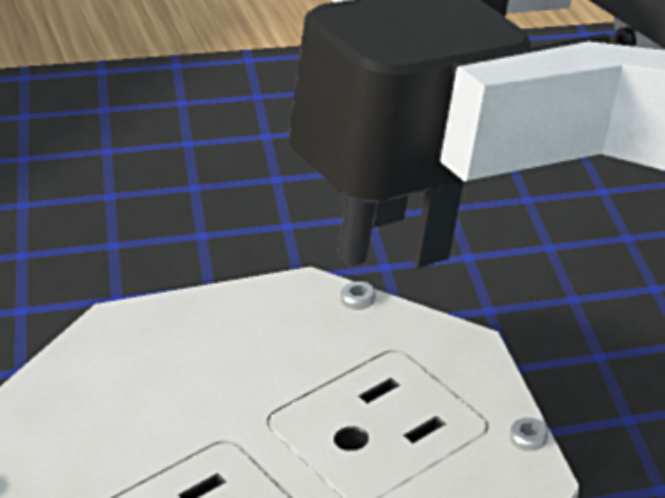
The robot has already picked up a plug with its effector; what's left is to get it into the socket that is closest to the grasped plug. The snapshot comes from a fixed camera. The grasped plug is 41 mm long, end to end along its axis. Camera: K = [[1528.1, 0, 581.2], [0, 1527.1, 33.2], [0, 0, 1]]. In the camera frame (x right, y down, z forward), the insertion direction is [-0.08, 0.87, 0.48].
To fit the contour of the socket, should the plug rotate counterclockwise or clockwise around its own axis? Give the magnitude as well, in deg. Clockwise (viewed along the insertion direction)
4.0° counterclockwise
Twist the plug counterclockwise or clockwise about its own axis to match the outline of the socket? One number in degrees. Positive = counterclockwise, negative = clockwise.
4.0
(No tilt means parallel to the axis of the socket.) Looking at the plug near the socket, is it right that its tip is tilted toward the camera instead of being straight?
Yes
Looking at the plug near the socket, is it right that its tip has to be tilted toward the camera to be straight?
No
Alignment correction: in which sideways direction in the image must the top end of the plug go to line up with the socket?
Left
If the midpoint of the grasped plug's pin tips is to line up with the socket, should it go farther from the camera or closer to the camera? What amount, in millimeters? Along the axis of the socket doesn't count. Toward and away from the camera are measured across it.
0.0 mm
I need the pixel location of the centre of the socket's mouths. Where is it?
(378, 422)
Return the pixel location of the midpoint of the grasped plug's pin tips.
(382, 250)
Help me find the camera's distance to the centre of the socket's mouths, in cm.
27.6 cm
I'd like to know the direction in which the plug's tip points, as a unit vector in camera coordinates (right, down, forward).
[-0.19, 0.89, 0.41]
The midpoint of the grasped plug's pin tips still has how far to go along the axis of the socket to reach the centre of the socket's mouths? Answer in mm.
37.4 mm
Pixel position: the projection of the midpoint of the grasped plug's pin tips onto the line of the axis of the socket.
(382, 250)
